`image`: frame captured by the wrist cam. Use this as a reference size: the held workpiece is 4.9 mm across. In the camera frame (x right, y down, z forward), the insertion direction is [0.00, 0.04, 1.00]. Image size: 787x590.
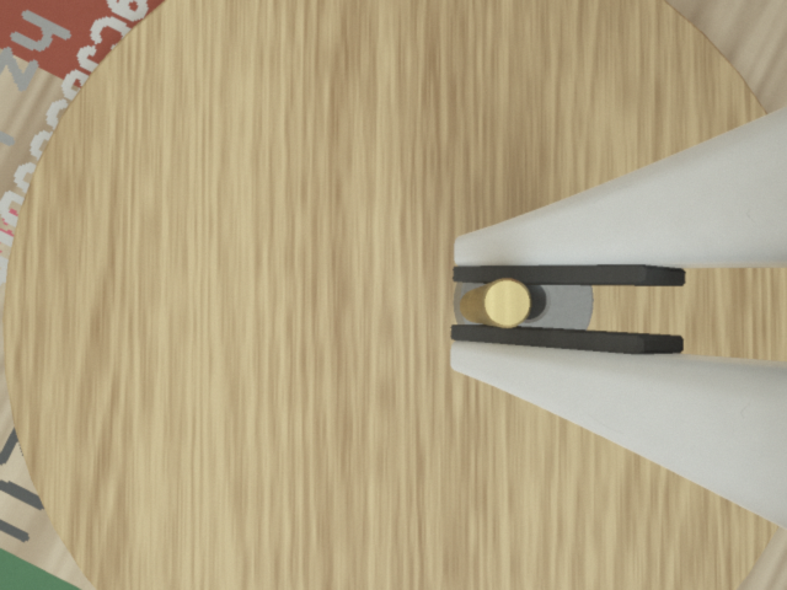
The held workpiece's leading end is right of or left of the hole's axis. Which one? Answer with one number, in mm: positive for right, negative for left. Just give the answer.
-8
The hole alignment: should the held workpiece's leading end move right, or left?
Right
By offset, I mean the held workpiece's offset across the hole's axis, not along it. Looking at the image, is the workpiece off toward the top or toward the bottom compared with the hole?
It's off toward the bottom of the image.
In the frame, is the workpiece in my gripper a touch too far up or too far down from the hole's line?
down
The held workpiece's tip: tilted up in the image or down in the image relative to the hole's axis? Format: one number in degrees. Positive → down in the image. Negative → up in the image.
-1
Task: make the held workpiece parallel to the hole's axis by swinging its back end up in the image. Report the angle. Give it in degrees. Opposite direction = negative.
+1
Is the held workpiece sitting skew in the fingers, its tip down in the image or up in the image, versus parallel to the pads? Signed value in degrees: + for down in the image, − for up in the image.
+1
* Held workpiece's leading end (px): (476, 306)
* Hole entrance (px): (527, 299)
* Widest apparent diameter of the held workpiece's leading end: 34 px
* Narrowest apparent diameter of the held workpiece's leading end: 33 px
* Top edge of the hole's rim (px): (527, 280)
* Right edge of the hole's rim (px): (547, 299)
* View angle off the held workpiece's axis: 4°
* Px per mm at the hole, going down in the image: 6.7
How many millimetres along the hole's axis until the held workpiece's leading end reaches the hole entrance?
Can't tell exactly when looking along the axis: about 0 to 13 mm. A look from the side would help.
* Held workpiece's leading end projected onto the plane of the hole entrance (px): (475, 306)
